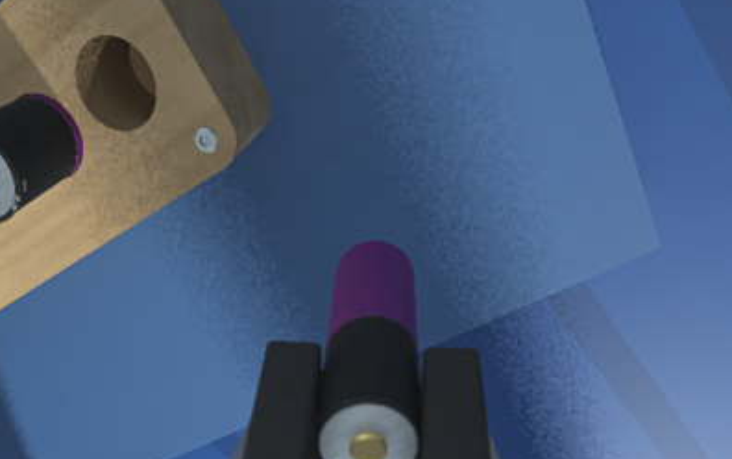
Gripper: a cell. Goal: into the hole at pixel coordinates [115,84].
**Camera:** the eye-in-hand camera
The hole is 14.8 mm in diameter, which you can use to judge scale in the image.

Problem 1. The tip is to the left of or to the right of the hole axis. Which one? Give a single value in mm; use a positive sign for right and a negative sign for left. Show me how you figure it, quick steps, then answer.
Tip at [374, 279], hole at [115, 84]
Gap along the axis ≈ 11.4 mm
Pushed straight in, it lands at [382, 255]
Its miss has a component of 255.6 px right
Scale that way ≈ 5.31 px/mm
Offset = 255.6 / 5.31 = 48.1 mm
Answer: +48.1

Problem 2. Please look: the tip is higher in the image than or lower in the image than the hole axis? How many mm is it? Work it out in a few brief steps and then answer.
Tip at [374, 279], hole at [115, 84]
Gap along the axis ≈ 11.4 mm
Pushed straight in, it lands at [382, 255]
Its miss has a component of 157.6 px toward the bottom of the picture
Scale that way ≈ 5.83 px/mm
Offset = 157.6 / 5.83 = 27.0 mm
Answer: 27.0 mm lower

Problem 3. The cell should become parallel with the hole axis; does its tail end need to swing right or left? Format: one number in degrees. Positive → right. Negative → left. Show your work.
Tip at [374, 279]
50 mm back along its center line: [368, 445]
If it were straight, that would be at [324, 431]
The difference has a component of 43.5 px right
At about 7.56 px/mm, that's 43.5 / 7.56 = 5.8 mm
Its tail end leans asin(5.8 / 50) = 7° that way, so its tip points left
Answer: -7
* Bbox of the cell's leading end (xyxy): [335, 239, 414, 315]
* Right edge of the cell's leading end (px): [414, 279]
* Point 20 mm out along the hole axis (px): [66, 111]
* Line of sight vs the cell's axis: 25°
